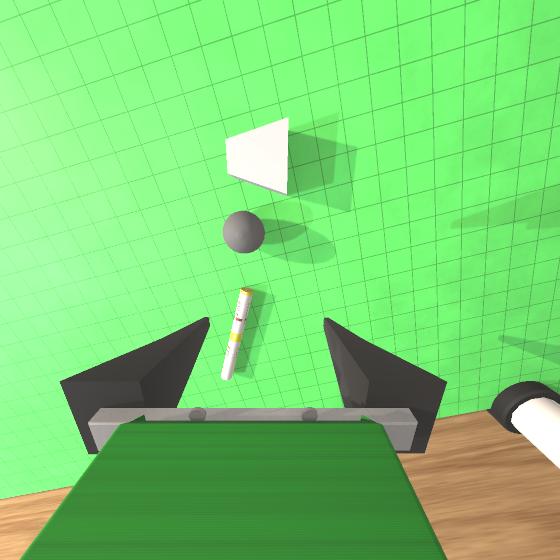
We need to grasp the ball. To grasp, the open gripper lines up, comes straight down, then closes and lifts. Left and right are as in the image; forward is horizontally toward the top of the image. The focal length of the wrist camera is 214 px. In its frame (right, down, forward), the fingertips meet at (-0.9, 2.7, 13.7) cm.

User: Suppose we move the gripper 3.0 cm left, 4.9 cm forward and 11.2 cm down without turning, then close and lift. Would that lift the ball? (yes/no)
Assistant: yes
